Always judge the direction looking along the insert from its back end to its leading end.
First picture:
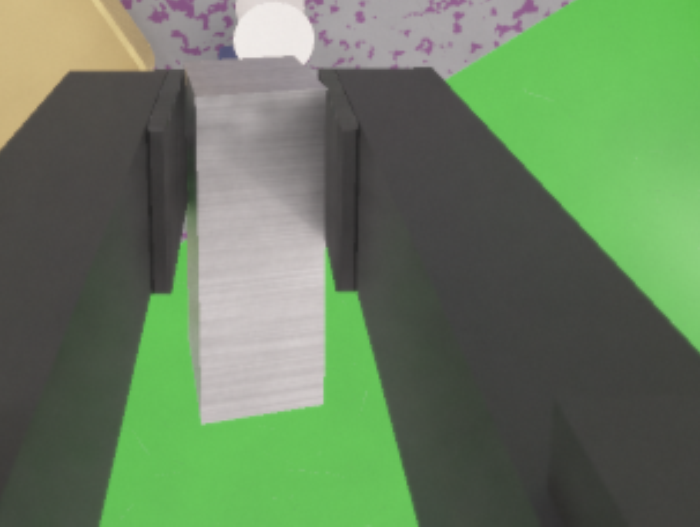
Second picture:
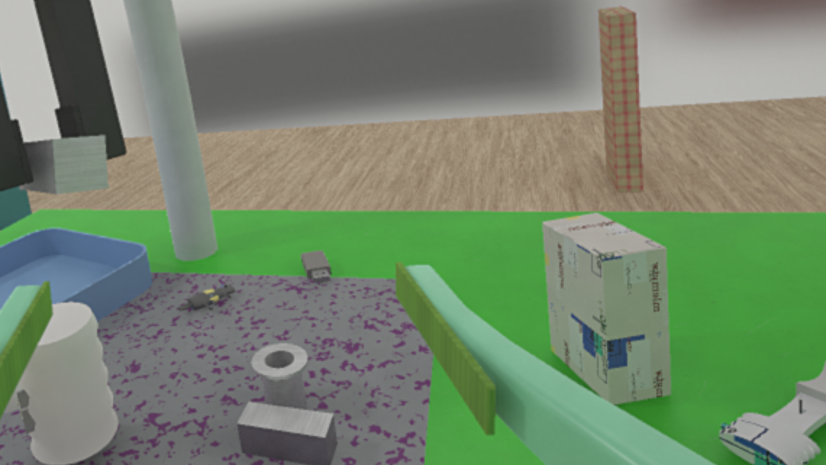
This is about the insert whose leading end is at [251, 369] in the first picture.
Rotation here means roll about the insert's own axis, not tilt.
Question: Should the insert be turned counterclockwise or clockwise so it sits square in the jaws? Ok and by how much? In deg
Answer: Clockwise, 11 deg
